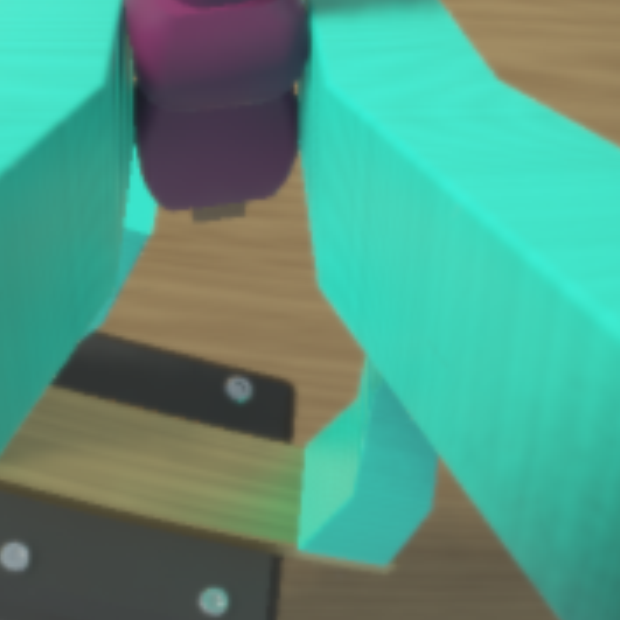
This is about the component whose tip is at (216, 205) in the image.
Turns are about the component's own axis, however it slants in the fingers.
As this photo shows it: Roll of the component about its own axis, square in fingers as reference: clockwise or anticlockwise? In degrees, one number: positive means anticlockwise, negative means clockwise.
+8
